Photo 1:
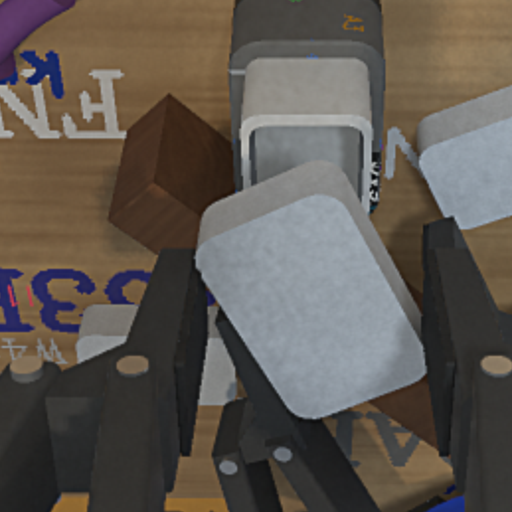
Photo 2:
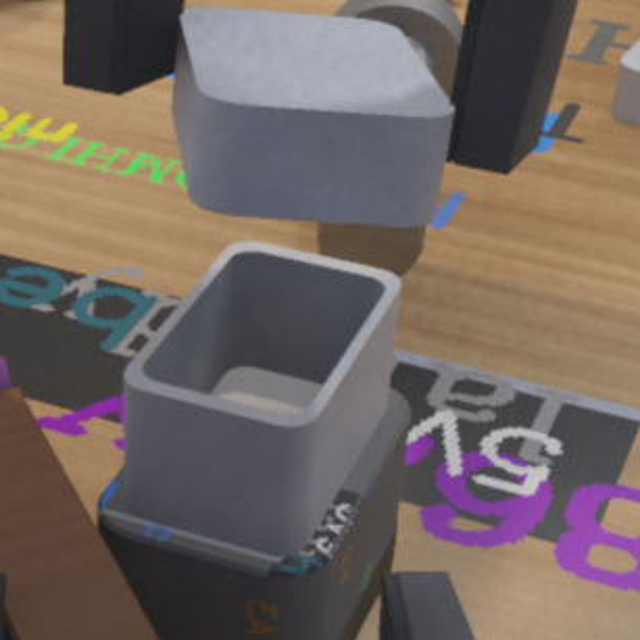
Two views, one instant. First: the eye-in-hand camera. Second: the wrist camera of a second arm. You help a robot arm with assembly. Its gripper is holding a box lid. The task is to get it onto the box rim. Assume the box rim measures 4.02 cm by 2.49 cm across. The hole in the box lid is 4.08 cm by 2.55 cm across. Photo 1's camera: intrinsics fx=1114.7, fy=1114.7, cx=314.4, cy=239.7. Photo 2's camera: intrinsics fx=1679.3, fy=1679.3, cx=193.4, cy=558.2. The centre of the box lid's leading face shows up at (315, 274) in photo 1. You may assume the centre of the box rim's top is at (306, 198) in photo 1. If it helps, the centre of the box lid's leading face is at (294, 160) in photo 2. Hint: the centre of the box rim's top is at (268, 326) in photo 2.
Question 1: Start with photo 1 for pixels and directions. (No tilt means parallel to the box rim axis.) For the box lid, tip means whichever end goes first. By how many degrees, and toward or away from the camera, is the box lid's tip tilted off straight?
9.4 degrees, away from the camera.

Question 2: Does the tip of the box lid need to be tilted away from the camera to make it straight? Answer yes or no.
no

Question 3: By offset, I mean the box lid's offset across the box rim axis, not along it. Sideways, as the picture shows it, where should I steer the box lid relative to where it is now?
Further left

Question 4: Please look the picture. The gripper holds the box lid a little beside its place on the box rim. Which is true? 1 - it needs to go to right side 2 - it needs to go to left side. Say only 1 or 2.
2

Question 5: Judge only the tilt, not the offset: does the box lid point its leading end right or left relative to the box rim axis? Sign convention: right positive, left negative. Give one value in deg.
-0.1

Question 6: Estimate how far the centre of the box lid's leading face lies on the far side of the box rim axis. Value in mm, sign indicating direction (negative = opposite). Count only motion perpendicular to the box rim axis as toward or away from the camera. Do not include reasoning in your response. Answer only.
-0.9

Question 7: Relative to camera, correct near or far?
Far

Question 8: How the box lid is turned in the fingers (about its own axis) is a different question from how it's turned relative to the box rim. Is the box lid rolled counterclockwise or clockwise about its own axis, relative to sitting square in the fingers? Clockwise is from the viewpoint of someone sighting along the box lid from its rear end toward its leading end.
counterclockwise

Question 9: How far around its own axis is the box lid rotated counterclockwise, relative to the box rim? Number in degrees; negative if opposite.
+26.1

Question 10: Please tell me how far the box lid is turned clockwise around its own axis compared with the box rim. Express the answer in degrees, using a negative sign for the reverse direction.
-26.1
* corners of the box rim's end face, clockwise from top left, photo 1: (239, 115), (373, 115), (366, 273), (247, 273)
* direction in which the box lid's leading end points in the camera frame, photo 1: [0.00, -0.53, 0.85]
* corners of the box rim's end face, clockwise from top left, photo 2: (235, 236), (408, 275), (307, 432), (113, 382)
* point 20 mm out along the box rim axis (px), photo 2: (277, 183)
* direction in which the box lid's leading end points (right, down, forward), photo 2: [-0.09, 0.86, 0.51]
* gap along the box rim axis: 22.9 mm
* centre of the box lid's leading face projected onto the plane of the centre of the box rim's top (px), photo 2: (283, 326)
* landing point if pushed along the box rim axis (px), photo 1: (315, 195)

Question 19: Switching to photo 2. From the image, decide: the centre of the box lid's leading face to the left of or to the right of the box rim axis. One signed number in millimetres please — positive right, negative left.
+1.9

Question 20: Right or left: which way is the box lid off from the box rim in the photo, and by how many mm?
Right, 1.9 mm
